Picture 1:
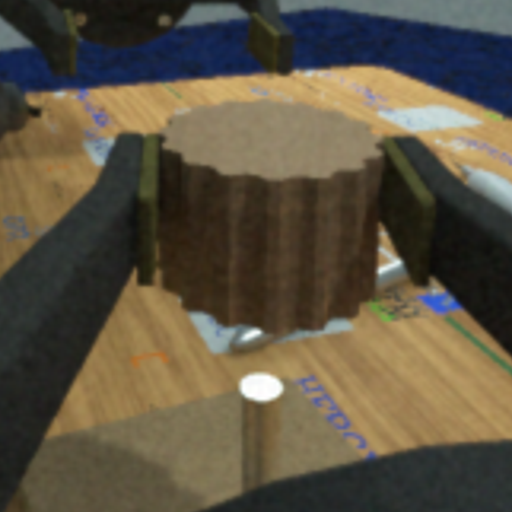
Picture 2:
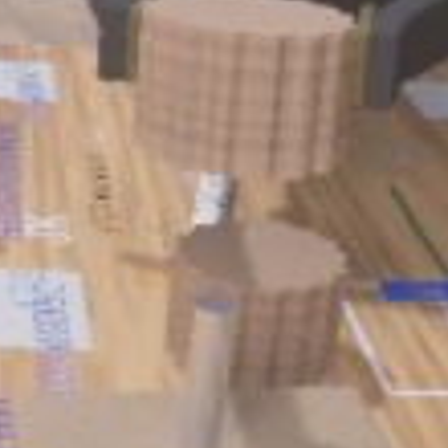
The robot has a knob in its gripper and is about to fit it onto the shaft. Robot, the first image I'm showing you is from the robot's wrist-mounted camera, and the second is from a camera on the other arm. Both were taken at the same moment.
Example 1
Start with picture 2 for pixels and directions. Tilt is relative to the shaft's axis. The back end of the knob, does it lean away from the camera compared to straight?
Yes
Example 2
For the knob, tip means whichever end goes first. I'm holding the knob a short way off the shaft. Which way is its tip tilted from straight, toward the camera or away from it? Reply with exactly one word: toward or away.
toward
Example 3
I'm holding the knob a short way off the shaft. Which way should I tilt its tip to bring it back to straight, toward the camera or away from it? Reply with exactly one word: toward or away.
away
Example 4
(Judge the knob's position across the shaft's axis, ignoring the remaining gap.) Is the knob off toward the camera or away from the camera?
away from the camera
